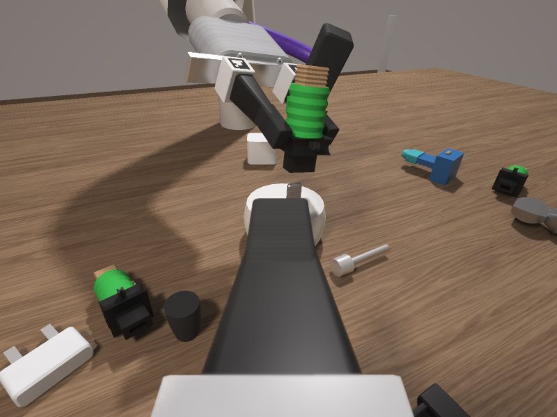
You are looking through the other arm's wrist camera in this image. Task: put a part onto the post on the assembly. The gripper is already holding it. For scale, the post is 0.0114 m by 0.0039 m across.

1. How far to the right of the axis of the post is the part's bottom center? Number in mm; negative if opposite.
+2.1
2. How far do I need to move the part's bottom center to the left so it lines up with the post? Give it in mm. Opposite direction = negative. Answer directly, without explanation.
+2.1
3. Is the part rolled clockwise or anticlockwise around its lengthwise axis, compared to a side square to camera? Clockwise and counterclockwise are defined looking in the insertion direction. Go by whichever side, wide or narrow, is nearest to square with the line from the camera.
Anticlockwise
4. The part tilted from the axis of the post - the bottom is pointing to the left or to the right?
Left
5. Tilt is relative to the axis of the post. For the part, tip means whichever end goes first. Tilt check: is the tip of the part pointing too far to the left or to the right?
left
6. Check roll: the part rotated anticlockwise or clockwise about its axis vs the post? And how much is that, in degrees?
Anticlockwise, 3°
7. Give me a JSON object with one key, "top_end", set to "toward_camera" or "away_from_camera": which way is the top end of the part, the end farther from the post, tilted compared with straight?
{"top_end": "away_from_camera"}
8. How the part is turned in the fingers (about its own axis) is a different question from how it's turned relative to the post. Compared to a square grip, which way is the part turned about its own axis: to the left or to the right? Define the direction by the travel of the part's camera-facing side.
Left
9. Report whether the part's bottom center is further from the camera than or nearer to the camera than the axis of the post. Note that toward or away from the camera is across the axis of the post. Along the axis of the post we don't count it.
Nearer
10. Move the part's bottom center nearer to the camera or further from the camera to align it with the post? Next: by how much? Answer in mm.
Further, 4.5 mm
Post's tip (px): (294, 183)
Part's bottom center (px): (298, 169)
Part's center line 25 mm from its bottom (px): (303, 133)
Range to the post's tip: 23.6 cm
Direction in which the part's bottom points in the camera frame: [-0.10, 0.90, 0.42]
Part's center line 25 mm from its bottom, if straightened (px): (301, 134)
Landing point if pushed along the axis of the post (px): (297, 186)
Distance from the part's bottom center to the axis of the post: 5.0 mm
